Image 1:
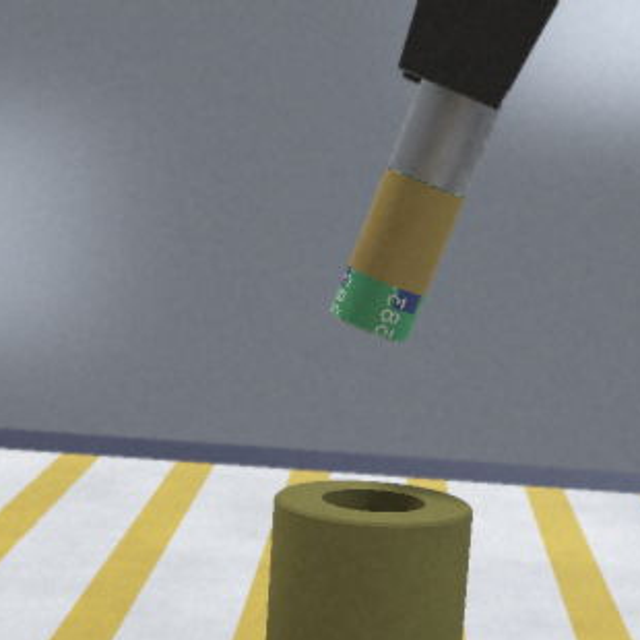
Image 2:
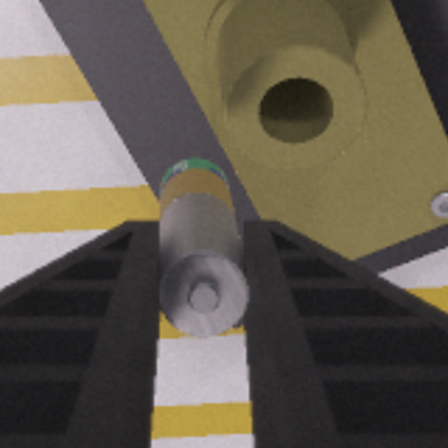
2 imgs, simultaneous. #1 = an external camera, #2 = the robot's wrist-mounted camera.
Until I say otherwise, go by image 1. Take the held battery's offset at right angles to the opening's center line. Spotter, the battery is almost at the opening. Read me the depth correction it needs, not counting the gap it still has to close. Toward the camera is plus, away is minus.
+17.5 mm
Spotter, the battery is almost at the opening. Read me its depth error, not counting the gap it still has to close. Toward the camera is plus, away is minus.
-17.5 mm
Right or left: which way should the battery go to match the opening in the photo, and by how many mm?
Right, 2.2 mm
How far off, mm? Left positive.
2.2 mm
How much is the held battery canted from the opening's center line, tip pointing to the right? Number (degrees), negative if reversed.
-18
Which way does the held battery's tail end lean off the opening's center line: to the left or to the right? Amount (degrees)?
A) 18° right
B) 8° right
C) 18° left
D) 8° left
A
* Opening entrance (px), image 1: (373, 500)
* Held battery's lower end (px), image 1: (367, 327)
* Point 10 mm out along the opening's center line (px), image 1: (379, 418)
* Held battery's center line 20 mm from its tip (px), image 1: (427, 179)
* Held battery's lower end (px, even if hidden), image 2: (194, 191)
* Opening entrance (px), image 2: (296, 111)
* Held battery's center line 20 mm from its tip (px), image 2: (198, 231)
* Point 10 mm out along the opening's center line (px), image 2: (303, 142)
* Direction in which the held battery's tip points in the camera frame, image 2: [-0.02, -0.22, 0.97]
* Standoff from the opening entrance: 18.6 mm
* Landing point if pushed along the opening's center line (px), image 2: (190, 129)
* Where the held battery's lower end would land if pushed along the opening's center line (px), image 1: (358, 470)
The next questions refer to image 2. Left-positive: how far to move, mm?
-17.6 mm
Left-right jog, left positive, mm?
-17.6 mm
